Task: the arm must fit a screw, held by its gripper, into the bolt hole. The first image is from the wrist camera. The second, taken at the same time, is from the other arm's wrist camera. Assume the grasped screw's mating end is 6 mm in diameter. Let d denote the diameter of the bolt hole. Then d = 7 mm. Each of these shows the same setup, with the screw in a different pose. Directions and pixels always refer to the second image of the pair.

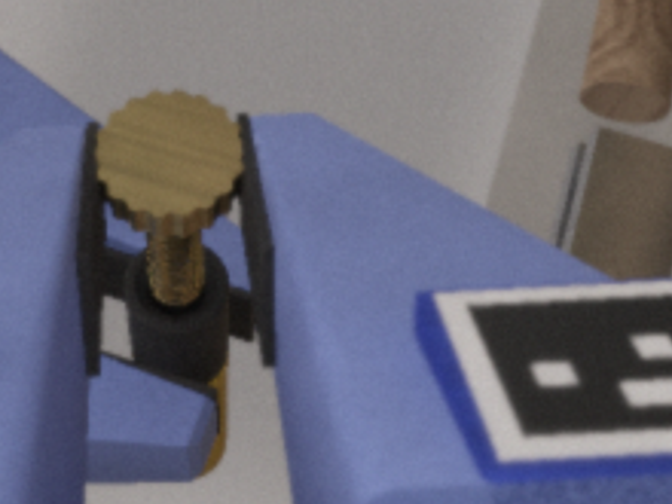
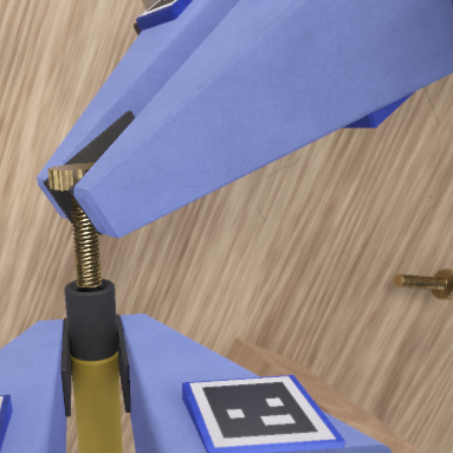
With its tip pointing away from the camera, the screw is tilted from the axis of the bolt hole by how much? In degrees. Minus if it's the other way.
0.0

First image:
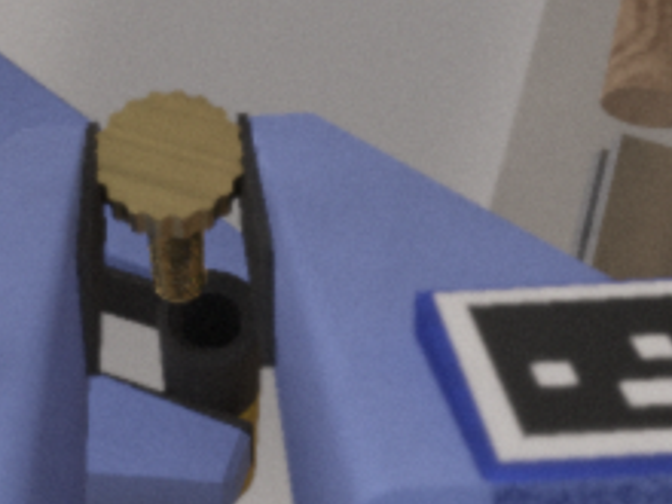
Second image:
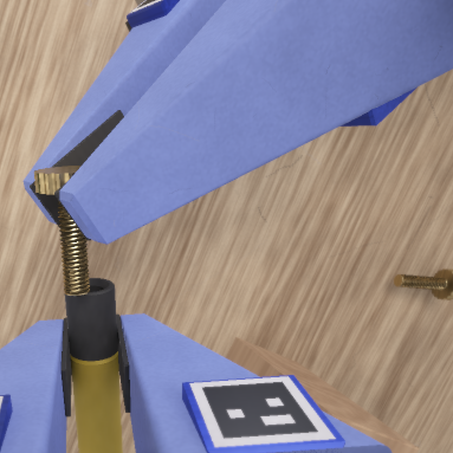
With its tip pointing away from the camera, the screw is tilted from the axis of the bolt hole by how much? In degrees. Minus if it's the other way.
+0.2

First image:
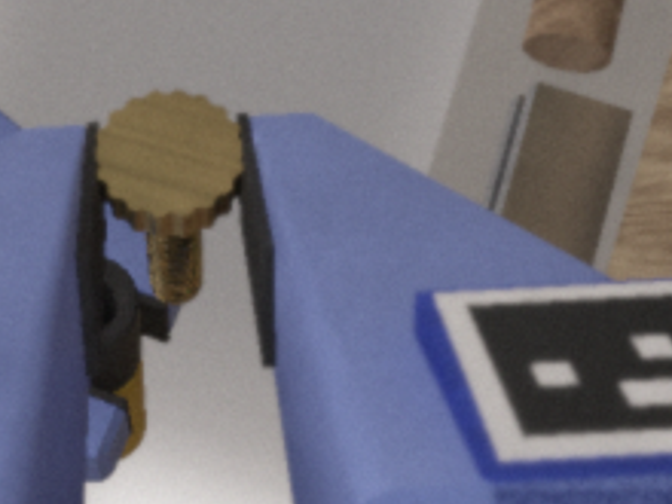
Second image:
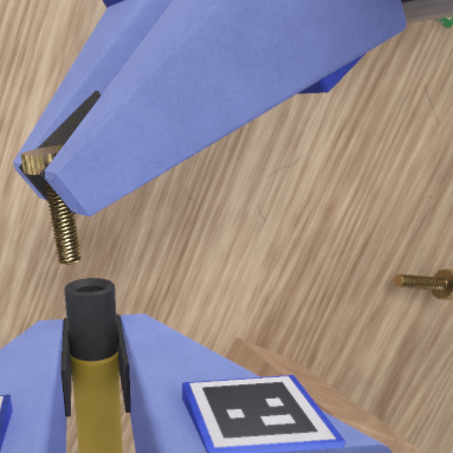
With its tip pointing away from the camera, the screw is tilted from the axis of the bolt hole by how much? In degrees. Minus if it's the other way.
+3.2

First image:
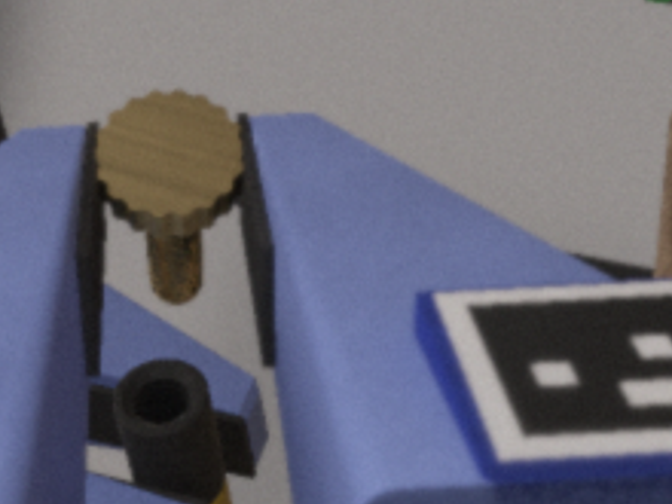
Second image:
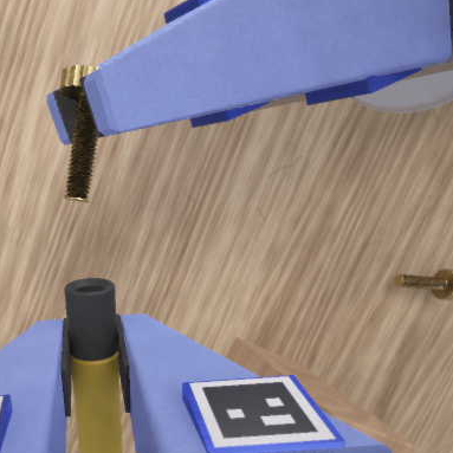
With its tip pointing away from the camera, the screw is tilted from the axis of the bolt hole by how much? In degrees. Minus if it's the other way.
-12.6

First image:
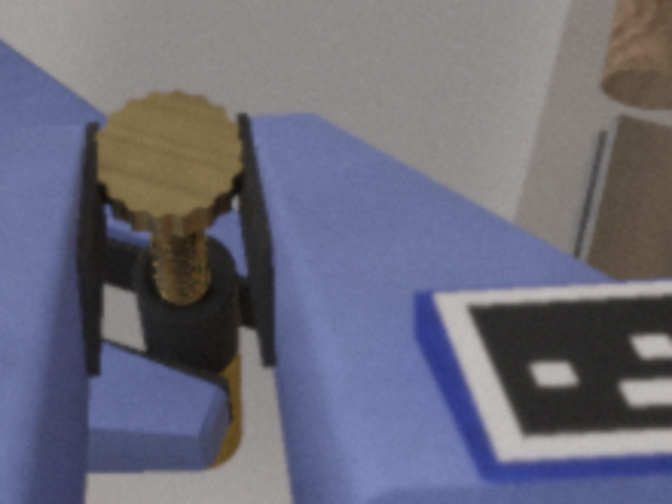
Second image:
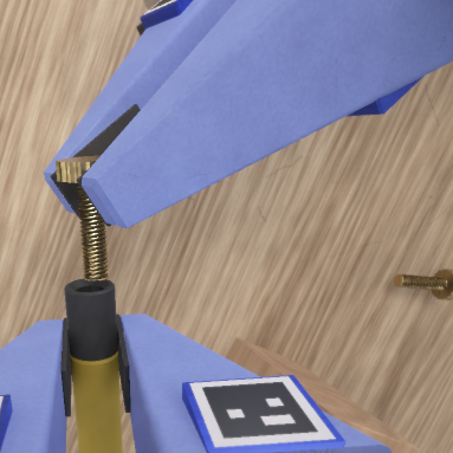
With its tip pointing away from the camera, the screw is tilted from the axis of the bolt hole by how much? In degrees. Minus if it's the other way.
0.0

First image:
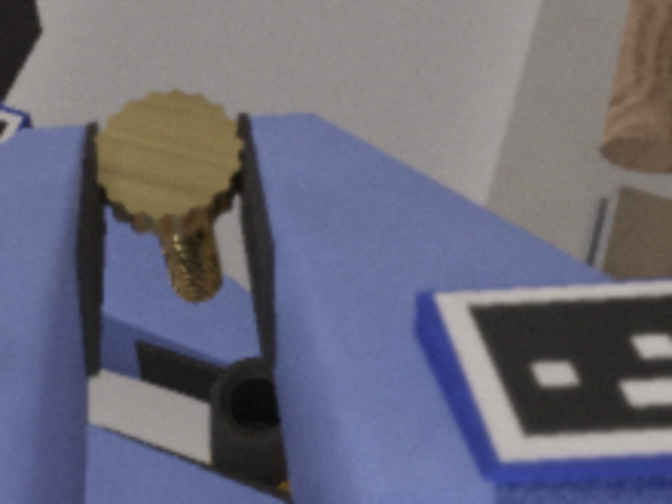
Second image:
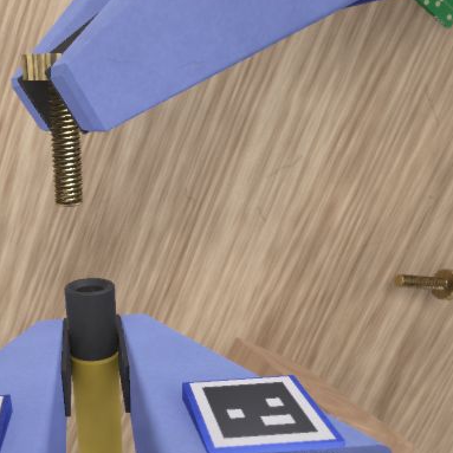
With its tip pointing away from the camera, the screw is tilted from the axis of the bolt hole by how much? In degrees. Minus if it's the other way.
+5.3
